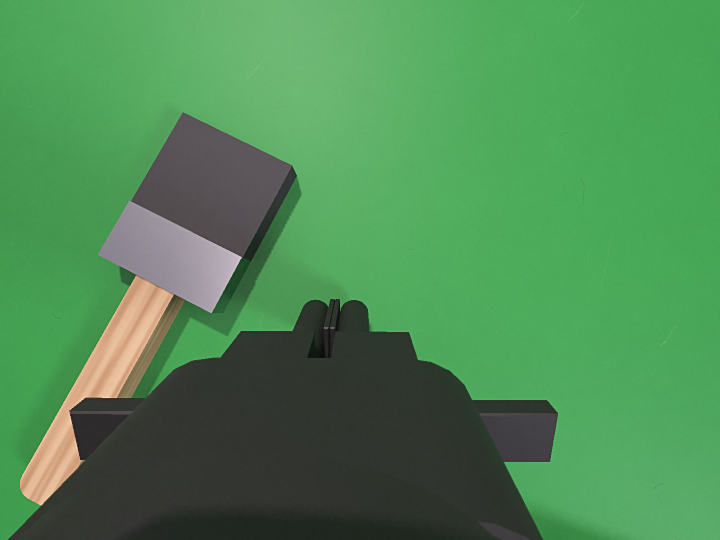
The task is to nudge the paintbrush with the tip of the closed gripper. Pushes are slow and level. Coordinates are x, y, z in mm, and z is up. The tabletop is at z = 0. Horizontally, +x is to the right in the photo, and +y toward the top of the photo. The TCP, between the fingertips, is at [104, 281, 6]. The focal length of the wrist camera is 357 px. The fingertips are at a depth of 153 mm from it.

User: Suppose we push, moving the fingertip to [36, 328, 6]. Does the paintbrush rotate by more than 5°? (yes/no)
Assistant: yes

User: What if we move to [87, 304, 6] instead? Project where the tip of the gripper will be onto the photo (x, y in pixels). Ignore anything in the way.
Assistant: [296, 265]

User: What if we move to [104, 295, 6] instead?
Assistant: [335, 285]

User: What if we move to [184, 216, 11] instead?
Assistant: [533, 484]

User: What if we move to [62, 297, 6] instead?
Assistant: [239, 282]

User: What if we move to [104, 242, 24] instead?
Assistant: [331, 427]
